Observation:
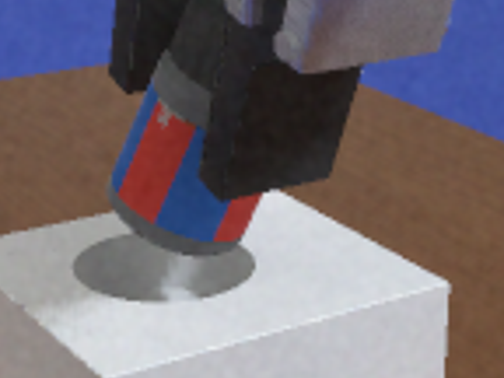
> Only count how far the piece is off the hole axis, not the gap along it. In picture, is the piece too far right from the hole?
Yes

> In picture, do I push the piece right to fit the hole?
No

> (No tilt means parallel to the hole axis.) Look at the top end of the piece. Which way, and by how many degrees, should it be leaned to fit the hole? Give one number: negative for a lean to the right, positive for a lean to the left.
+22°

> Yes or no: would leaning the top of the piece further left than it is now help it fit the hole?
yes

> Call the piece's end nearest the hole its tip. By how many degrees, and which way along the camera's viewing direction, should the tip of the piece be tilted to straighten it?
8° toward the camera

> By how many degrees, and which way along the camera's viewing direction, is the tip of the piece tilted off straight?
8° away from the camera
